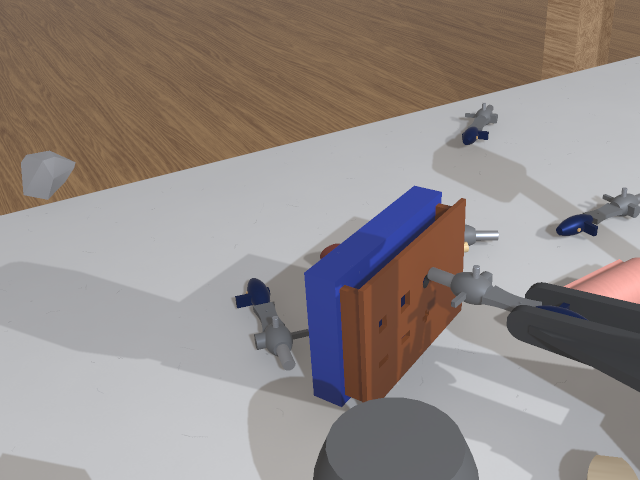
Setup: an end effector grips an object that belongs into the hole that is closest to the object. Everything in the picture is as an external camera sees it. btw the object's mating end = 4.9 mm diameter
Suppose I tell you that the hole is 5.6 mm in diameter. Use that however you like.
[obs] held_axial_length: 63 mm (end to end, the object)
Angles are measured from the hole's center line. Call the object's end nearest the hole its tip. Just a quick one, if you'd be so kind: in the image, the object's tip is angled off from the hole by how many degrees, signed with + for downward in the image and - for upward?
-4°
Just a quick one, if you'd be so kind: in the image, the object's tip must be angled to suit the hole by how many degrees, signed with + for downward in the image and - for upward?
+4°
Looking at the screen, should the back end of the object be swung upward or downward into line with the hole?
upward
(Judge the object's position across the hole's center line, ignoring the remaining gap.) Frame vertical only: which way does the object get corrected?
Toward the bottom
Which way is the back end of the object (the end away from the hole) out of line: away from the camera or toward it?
Toward it
